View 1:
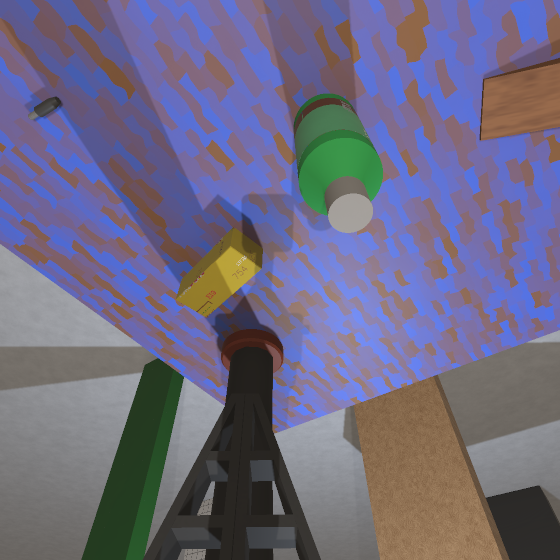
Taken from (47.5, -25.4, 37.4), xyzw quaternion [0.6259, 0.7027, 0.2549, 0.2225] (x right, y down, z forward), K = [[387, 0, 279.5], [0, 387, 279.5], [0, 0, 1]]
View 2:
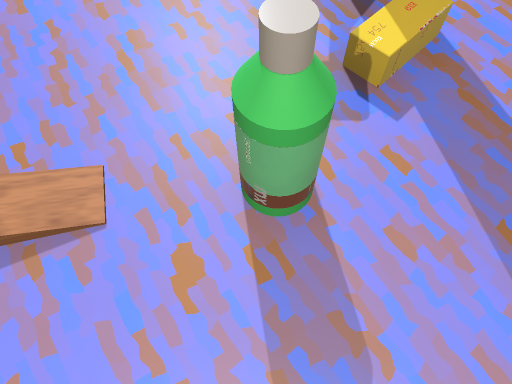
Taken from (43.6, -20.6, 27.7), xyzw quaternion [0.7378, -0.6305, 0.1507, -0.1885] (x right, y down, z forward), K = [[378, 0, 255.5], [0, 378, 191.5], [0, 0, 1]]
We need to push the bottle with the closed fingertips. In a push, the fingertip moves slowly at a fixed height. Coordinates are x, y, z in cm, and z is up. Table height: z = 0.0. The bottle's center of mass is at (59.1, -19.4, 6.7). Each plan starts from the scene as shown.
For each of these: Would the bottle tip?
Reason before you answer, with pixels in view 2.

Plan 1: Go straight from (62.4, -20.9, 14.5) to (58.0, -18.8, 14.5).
Center of mass: (280, 135)
Path: (322, 3) to (271, 57)
The push is 14.5 cm up, and the edge of the base is 3.0 cm past the center of mass.
Tipping takes table friction over about 0.2, and most tables have more.
Answer: Yes.

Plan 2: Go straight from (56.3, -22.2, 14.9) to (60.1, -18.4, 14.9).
Center of mass: (280, 135)
Path: (340, 83) to (270, 19)
The push is 14.9 cm up, and the edge of the base is 3.0 cm past the center of mass.
Tipping takes table friction over about 0.2, and most tables have more.
Answer: Yes.
